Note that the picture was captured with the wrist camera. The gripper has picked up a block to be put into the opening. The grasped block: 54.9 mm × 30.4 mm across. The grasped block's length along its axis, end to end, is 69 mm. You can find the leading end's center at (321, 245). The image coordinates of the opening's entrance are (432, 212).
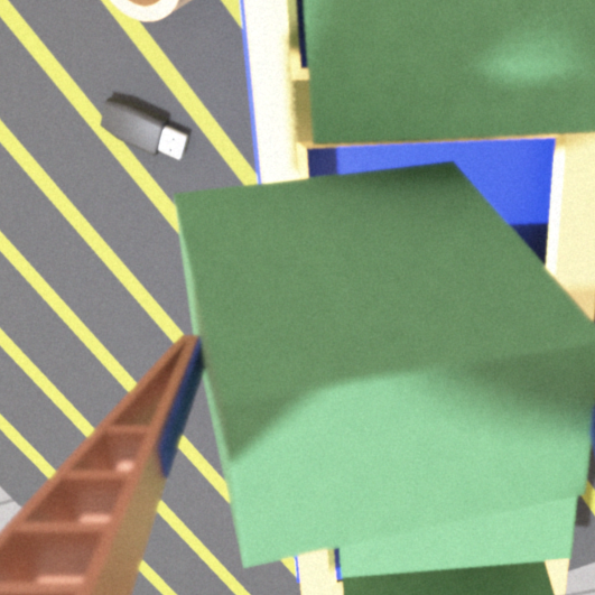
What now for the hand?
Tilt the block's back end 11° left and 2° closer to the camera, pivoting on its leading end. Shift the block 25.4 mm right and 15.5 mm farther from the camera. Then slide it straight in.
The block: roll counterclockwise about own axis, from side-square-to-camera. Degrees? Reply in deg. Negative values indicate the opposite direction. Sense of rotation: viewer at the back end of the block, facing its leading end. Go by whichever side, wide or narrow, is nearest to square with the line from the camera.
-20
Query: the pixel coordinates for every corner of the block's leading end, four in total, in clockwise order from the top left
(176, 194), (449, 162), (447, 288), (195, 327)
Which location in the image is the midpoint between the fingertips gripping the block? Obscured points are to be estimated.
(389, 348)
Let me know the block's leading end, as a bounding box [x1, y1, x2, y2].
[176, 162, 449, 327]
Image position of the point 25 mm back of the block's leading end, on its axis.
(351, 306)
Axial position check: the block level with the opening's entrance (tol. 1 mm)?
no
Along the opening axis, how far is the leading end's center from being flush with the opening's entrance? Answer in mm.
38.9 mm
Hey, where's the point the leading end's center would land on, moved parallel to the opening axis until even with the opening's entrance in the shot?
(318, 170)
